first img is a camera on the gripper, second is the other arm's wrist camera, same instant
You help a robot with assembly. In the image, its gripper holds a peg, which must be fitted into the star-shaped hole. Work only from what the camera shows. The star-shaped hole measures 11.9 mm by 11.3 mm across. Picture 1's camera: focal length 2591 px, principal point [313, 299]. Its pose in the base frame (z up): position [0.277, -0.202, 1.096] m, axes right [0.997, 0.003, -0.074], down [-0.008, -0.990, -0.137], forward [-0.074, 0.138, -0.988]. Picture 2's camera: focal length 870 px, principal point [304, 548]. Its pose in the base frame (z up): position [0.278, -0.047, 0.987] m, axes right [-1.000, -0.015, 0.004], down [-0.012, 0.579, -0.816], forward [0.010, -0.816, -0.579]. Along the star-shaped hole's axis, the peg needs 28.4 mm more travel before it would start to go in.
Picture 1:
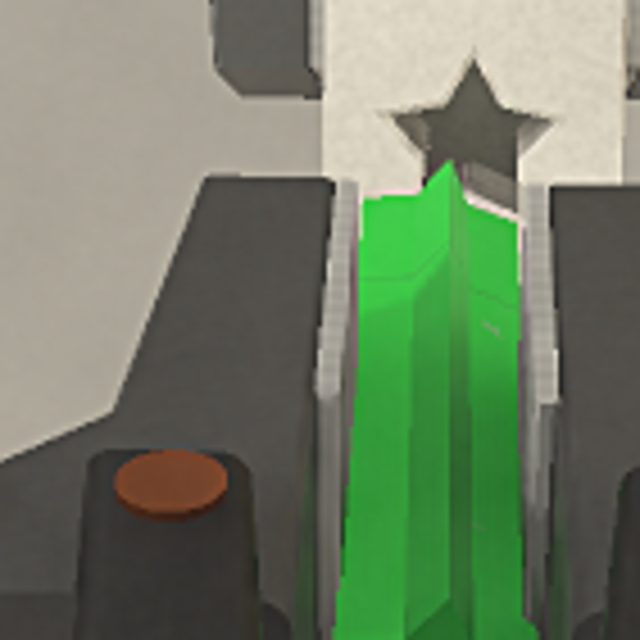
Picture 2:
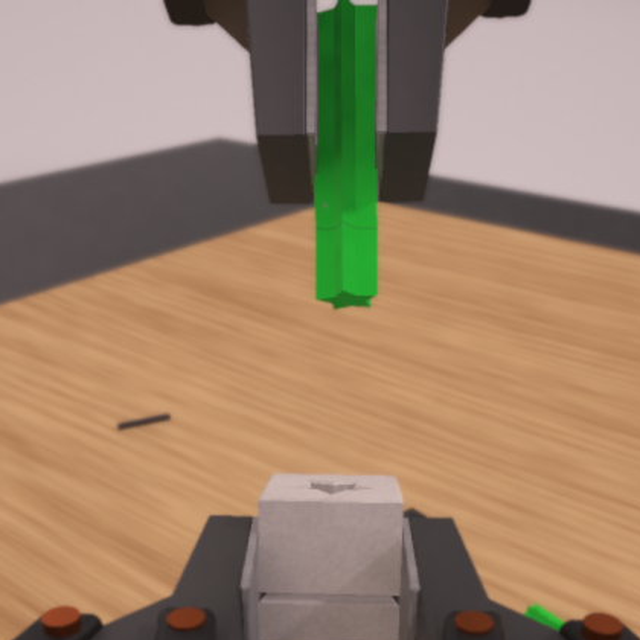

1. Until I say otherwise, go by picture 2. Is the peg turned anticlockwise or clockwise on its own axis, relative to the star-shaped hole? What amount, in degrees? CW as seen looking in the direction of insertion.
Clockwise, 9°
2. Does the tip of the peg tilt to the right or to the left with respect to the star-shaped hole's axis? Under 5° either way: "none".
none
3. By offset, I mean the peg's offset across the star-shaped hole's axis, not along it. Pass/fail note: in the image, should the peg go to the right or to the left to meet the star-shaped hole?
To the left
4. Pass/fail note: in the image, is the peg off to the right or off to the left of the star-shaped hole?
Off to the right
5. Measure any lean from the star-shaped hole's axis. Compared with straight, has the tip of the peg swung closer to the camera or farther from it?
closer
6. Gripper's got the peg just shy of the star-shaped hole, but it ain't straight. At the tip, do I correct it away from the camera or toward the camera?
Away
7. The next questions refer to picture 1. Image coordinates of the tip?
[435, 231]
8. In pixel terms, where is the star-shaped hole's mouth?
[471, 146]
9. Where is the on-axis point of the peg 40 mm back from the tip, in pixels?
[430, 628]
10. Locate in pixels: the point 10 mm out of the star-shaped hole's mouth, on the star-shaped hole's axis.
[470, 171]
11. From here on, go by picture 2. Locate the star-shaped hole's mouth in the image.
[332, 485]
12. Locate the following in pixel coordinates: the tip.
[348, 300]
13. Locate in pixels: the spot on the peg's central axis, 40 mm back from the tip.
[346, 42]
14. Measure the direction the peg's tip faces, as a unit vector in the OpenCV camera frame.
[0.00, 1.00, -0.04]
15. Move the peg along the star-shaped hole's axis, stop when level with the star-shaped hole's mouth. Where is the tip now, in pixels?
[344, 485]
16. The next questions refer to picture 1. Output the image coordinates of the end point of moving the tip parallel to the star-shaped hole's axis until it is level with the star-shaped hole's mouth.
[445, 151]
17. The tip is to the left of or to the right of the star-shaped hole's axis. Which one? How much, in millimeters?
Left, 2 mm
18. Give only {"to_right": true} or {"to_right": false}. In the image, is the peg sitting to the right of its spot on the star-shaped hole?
{"to_right": false}
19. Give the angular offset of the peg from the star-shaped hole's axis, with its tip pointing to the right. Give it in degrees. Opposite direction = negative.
-1
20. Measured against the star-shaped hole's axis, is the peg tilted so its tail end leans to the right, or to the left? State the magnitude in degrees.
Right, 1°
